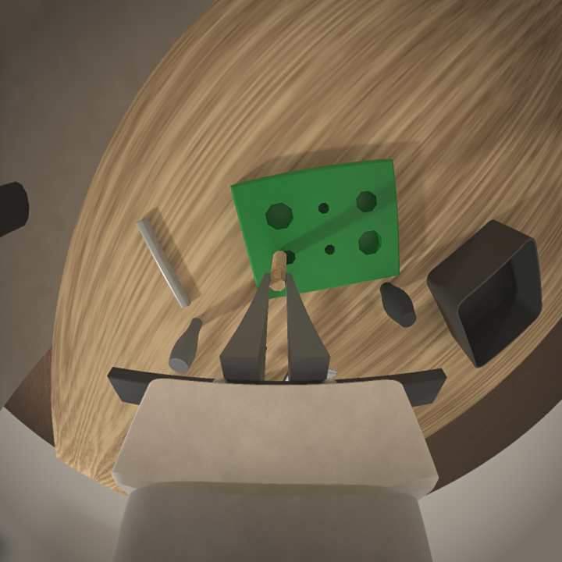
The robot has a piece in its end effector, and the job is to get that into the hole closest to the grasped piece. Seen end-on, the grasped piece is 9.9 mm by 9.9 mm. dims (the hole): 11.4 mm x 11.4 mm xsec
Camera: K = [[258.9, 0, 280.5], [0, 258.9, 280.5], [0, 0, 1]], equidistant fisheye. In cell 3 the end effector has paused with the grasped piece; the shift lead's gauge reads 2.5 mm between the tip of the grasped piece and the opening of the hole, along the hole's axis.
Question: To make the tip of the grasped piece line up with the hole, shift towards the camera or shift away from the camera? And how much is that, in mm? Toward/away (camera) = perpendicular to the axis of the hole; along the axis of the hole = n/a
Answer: 1.9 mm away

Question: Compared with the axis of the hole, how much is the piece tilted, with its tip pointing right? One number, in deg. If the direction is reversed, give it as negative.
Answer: 2

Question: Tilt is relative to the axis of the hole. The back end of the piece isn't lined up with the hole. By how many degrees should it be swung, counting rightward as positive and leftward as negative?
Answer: +2°

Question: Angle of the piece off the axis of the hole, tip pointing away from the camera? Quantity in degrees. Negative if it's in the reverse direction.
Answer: -6

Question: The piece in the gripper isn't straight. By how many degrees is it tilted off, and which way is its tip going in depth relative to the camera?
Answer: 6°, tip toward the camera

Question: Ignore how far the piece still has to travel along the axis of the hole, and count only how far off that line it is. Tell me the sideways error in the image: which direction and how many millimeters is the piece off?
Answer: Left, 6.1 mm

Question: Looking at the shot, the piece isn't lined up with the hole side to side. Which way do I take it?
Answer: Right

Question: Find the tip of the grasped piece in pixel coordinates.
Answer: [280, 256]

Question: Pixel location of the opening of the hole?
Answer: [288, 257]

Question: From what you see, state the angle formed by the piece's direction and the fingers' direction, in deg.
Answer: 7

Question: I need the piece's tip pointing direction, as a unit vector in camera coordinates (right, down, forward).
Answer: [0.04, -0.55, 0.84]

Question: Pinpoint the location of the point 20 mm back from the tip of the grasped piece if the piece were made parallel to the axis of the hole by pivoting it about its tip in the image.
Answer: [279, 267]

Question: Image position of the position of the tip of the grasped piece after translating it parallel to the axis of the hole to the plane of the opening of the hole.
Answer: [280, 255]
